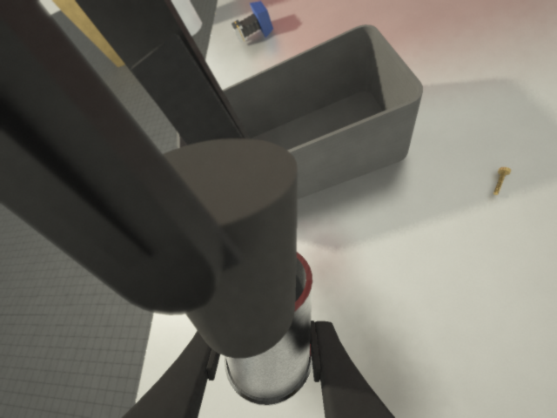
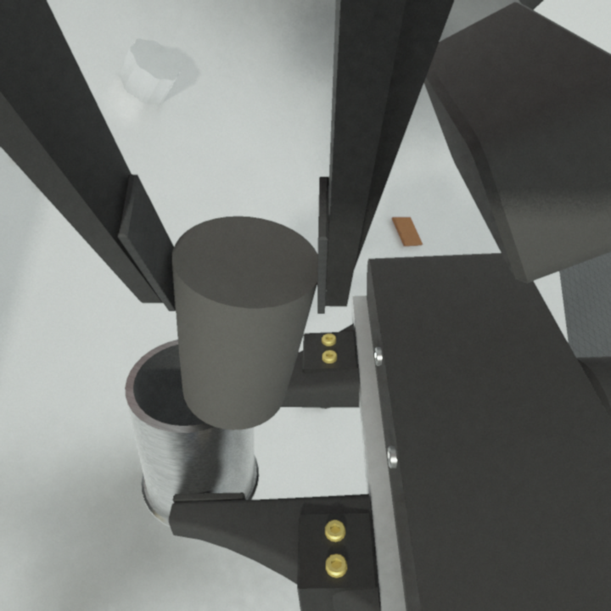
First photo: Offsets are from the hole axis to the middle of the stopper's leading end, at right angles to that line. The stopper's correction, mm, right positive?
5 mm
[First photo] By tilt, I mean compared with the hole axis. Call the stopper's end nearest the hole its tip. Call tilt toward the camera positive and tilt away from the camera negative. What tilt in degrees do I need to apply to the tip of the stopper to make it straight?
+5°
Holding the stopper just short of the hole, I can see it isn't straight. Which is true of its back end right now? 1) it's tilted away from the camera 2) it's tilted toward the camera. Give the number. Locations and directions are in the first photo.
2
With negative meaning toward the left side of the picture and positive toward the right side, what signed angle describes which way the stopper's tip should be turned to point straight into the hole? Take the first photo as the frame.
-3°
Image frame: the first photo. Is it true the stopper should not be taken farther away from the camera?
No
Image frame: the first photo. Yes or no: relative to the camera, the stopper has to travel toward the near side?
No
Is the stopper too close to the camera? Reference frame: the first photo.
Yes.
